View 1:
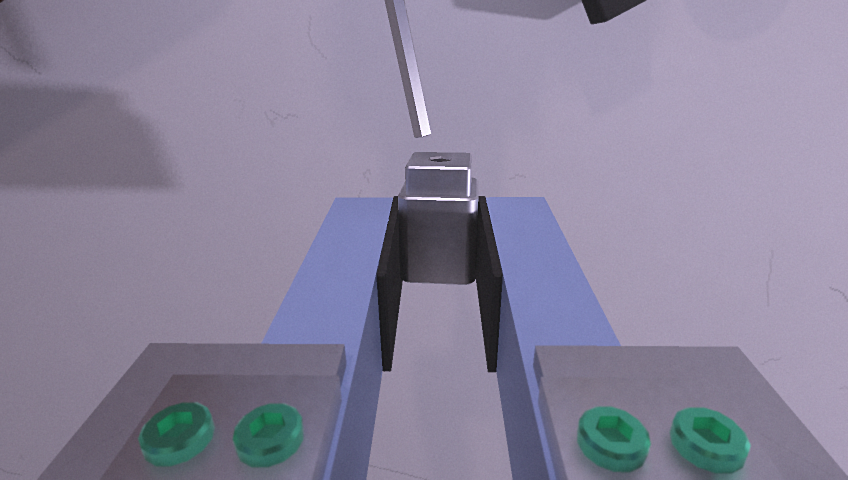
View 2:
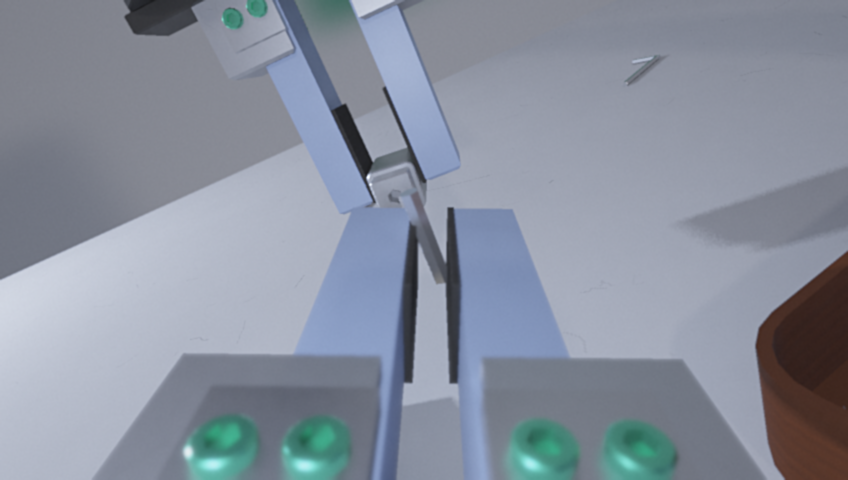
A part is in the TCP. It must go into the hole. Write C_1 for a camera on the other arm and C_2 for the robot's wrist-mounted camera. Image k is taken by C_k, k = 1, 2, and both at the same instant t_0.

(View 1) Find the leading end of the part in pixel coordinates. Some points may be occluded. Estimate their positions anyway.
[423, 135]
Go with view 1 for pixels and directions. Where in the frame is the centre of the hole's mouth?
[440, 159]
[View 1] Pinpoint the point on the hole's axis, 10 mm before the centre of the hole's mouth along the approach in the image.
[440, 107]
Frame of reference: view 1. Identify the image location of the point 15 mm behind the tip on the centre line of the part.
[406, 56]
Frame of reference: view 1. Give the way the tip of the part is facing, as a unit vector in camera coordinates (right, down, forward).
[0.21, 0.92, 0.34]
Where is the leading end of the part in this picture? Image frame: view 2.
[404, 198]
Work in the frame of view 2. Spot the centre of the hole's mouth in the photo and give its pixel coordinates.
[395, 197]
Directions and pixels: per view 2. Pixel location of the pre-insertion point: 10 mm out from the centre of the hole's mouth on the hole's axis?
[393, 209]
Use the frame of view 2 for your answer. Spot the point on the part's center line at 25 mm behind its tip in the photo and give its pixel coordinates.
[418, 226]
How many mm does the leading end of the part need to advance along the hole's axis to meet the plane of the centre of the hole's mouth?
4.6 mm
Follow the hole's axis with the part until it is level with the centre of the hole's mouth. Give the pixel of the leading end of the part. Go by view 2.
[405, 193]
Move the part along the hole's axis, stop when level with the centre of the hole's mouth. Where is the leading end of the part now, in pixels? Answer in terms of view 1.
[423, 159]
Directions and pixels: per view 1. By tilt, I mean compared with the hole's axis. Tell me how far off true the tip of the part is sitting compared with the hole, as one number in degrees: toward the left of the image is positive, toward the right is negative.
-12°
